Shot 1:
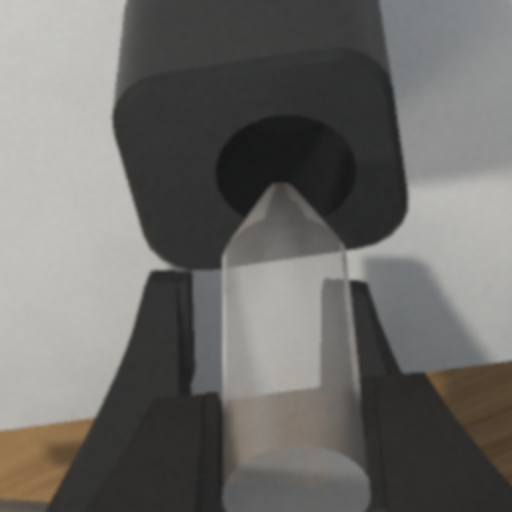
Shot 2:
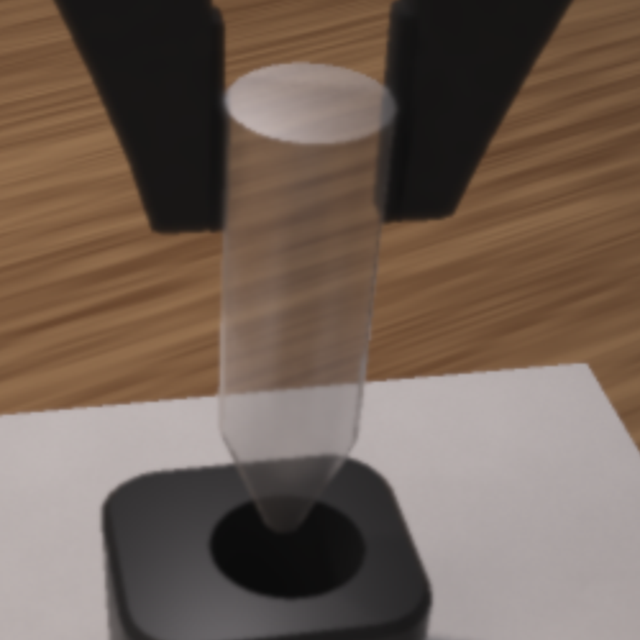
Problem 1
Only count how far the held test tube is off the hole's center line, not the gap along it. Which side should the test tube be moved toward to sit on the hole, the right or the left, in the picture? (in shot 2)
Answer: right

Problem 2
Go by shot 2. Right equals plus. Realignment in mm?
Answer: 1 mm

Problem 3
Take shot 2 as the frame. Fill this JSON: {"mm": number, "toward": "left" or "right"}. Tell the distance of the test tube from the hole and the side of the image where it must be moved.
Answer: {"mm": 1, "toward": "right"}
